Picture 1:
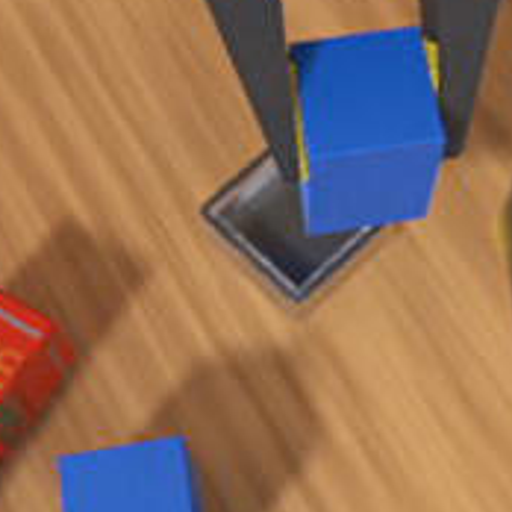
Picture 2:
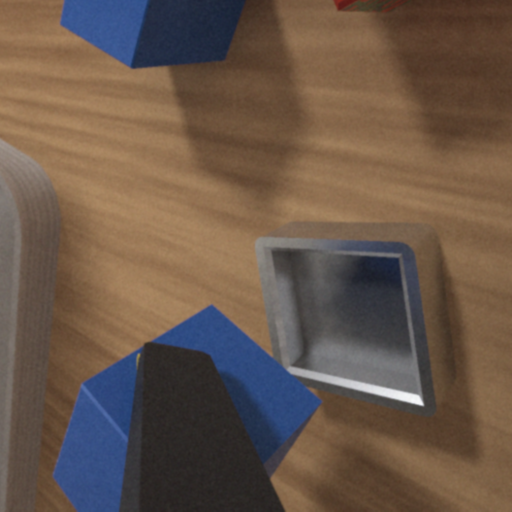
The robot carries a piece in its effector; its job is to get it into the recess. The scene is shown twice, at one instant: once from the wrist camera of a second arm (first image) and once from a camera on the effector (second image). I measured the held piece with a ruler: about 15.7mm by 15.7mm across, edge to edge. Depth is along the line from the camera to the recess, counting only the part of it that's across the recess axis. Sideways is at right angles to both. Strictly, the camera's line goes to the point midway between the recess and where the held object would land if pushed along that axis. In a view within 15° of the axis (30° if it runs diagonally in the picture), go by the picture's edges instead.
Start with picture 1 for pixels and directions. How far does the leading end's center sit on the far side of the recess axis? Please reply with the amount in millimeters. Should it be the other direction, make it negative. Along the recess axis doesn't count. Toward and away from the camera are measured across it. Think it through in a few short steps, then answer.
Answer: Picture 1: leading end at (356, 174), recess at (298, 210)
Picture 2: leading end at (240, 392), recess at (336, 319)
Let g be the gap along the axis, d the offset away from picture 1's camera, and s the offset to the right in picture 1
s ≈ 7.9 mm
In picture 1 it looks 4.8 mm out along the axis: 0.44 g + 0.9 d - 0.05 s = 4.8
In picture 2 it looks 14.5 mm out along the axis: 0.58 g + 0.81 s = 14.5
Solving: g = 14.0 mm, d = -1.1 mm
Answer: -1.1
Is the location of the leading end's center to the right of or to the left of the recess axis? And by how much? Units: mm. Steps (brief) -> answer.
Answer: Leading end at (356, 174), recess at (298, 210)
Gap along the axis ≈ 13.7 mm
Pushed straight in, it lands at (351, 219)
Its miss has a component of 54.2 px to the right
Scale that way ≈ 6.83 px/mm
Offset = 54.2 / 6.83 = 7.9 mm
Answer: Right, 7.9 mm
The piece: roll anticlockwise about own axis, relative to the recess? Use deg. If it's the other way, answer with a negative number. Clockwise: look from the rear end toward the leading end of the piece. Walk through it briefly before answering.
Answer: Across its leading end, its midline runs from (298, 183) to (413, 166)
Matched to the recess, that would run from (314, 212) to (396, 138)
So it's rolled about 35° clockwise
Answer: -35
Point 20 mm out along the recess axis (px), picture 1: (297, 142)
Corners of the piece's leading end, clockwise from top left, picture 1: (289, 132), (402, 115), (425, 218), (308, 236)
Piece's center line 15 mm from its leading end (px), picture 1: (362, 116)
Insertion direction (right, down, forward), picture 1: [0.01, 0.33, 0.95]
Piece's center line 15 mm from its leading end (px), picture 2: (156, 462)
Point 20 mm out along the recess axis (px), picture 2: (251, 394)
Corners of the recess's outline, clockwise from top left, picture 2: (268, 251), (396, 259), (416, 398), (287, 368)
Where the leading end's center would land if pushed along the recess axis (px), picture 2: (296, 344)
